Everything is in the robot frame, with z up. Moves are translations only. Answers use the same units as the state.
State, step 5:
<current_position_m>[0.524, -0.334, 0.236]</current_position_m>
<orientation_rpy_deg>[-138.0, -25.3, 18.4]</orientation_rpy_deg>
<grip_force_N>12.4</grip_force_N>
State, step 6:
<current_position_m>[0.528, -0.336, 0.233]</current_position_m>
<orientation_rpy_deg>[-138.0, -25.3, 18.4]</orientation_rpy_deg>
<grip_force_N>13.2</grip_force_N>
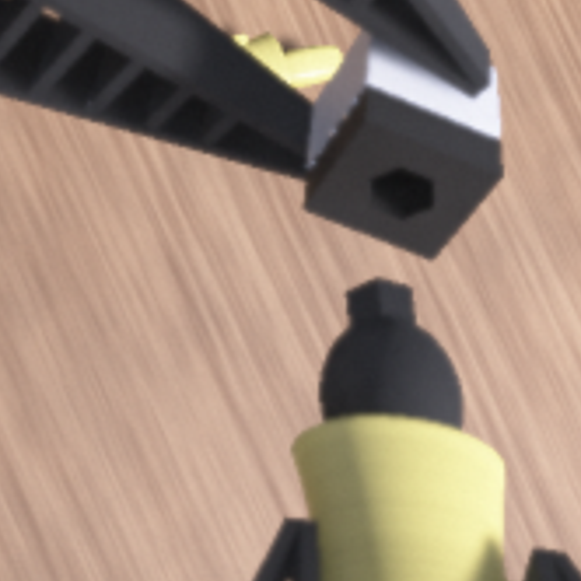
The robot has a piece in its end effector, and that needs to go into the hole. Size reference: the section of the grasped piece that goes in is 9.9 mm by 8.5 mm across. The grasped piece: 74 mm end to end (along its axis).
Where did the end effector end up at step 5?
[0.524, -0.334, 0.236]
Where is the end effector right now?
[0.528, -0.336, 0.233]
